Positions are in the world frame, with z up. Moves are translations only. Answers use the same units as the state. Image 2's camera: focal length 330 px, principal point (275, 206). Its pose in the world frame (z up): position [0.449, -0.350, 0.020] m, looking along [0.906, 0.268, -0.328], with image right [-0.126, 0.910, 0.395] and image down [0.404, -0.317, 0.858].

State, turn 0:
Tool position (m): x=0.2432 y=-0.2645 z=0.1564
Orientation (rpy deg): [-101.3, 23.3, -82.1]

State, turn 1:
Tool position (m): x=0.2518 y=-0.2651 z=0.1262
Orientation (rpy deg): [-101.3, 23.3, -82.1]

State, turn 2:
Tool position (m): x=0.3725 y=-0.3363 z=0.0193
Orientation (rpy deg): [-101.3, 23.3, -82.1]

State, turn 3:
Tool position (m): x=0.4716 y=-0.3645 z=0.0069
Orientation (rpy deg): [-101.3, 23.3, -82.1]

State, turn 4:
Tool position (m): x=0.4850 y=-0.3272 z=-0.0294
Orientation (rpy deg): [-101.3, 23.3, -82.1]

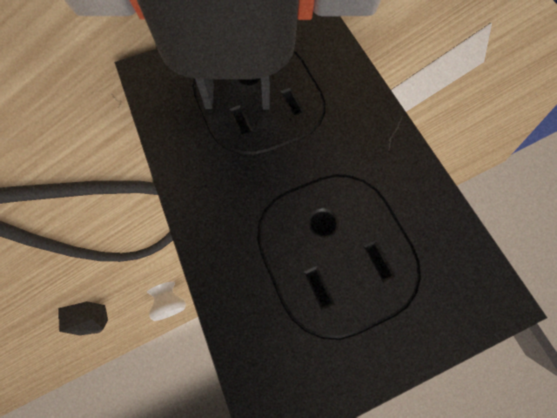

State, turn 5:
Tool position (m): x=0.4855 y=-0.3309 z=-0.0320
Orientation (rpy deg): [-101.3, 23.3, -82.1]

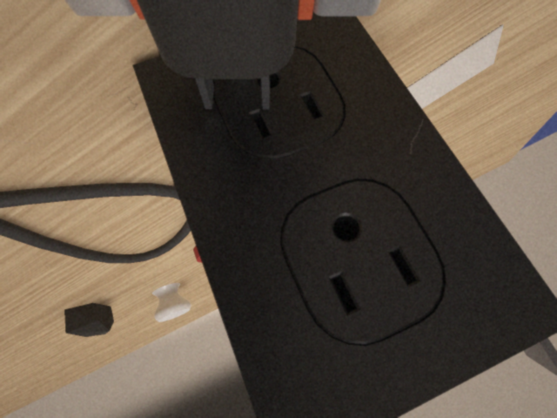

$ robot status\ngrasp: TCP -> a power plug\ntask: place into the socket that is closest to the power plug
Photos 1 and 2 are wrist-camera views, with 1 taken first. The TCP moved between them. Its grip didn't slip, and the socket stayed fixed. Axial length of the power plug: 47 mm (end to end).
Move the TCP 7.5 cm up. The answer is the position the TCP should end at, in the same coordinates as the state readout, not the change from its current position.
x=0.4855 y=-0.3309 z=0.0430
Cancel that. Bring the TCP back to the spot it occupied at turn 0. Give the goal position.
x=0.2432 y=-0.2645 z=0.1564
